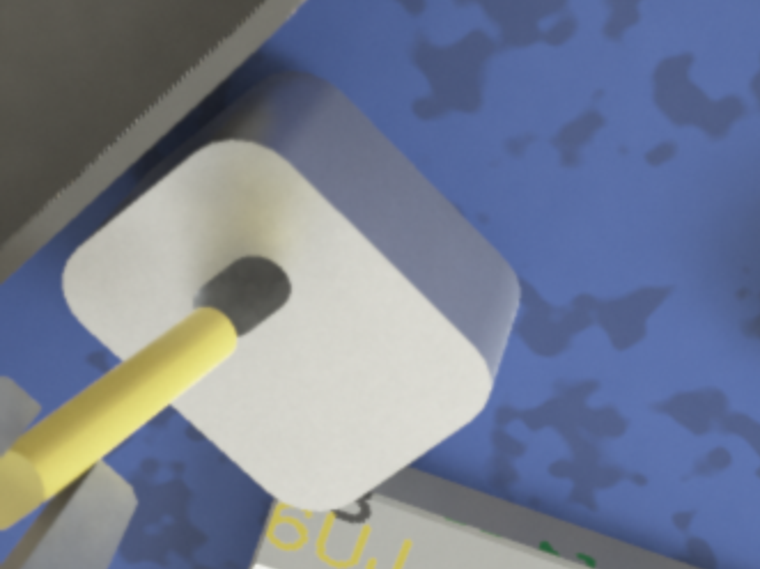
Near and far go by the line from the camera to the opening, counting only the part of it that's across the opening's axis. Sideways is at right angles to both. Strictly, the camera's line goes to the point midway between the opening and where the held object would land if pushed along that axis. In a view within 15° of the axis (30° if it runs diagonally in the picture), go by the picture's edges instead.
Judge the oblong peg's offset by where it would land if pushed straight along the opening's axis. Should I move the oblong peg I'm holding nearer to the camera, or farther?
I should move it nearer.
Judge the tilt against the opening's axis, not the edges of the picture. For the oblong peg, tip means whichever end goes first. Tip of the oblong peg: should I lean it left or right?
Left.
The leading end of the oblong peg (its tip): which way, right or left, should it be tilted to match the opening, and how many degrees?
Left, 15°
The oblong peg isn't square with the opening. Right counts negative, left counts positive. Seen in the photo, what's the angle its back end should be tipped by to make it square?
-15°
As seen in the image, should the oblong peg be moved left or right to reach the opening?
Right
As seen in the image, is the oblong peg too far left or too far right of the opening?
Too far left
